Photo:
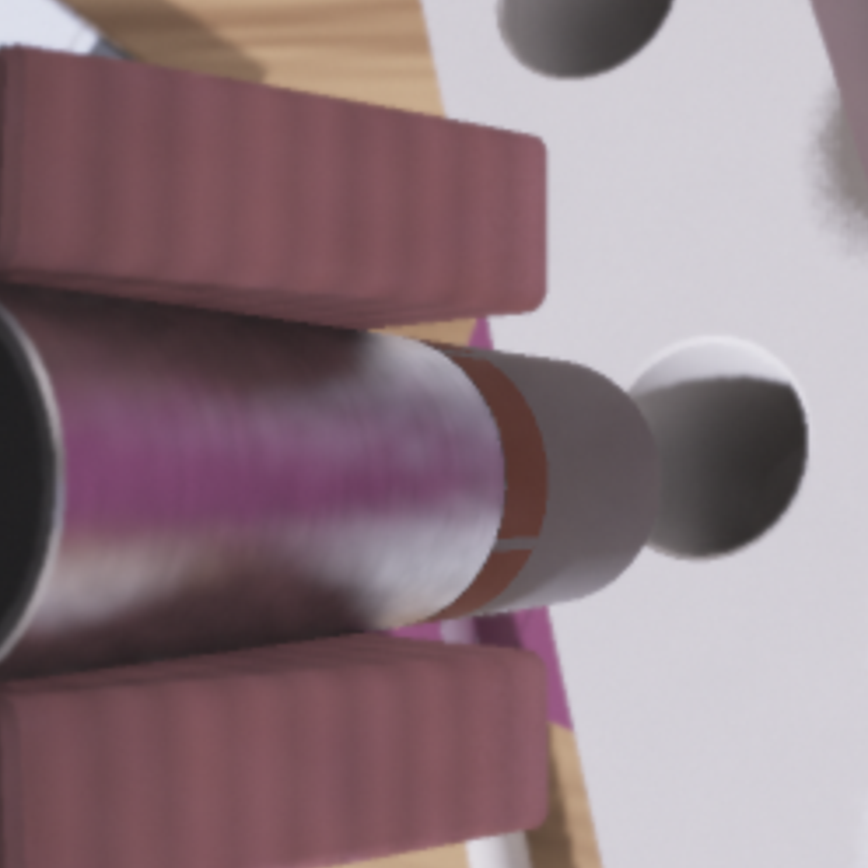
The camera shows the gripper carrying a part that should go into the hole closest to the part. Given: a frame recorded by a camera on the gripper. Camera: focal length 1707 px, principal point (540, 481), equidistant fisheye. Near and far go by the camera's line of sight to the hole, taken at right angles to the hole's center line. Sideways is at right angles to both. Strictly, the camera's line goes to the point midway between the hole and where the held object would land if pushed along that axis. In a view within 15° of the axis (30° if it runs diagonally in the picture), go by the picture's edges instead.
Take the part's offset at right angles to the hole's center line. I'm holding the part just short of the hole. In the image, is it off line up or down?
down
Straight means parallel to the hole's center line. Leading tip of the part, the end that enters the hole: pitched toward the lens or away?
Away
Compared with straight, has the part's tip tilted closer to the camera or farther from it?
Farther from the camera.
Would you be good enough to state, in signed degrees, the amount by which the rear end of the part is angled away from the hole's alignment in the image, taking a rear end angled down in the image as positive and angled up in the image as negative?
+9°
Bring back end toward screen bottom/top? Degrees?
Toward screen top, 9°
